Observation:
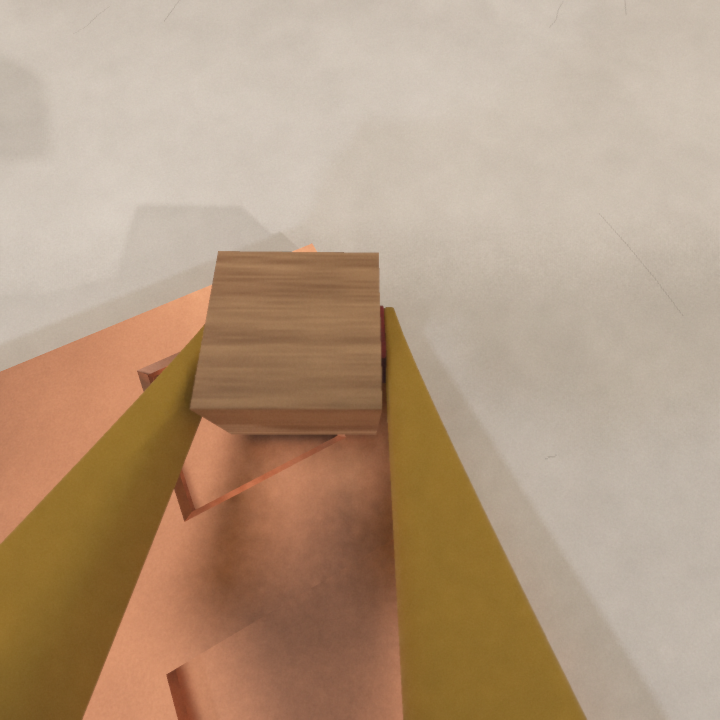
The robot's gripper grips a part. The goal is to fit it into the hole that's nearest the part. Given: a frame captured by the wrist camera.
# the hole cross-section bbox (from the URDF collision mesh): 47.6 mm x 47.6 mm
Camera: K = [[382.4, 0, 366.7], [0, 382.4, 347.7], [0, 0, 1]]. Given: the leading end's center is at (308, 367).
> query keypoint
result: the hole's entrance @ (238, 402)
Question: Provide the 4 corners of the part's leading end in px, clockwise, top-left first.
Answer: (248, 307), (374, 308), (376, 434), (231, 434)
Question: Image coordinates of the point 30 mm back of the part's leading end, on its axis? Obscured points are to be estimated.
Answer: (294, 326)
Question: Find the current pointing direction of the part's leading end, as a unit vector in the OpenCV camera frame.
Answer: [-0.02, 0.39, 0.92]
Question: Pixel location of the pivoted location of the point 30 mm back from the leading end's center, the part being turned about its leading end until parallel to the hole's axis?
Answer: (292, 327)
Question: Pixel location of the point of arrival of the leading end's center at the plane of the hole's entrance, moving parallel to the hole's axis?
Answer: (309, 368)
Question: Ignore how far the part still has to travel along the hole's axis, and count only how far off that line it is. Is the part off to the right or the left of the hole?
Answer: It's off to the right.
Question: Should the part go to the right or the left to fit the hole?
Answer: It should go to the left.
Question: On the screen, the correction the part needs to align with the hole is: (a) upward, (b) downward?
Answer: (b) downward
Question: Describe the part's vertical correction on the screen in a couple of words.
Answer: Move it down
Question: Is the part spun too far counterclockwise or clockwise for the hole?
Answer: Clockwise
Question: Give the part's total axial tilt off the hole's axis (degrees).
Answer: 1°
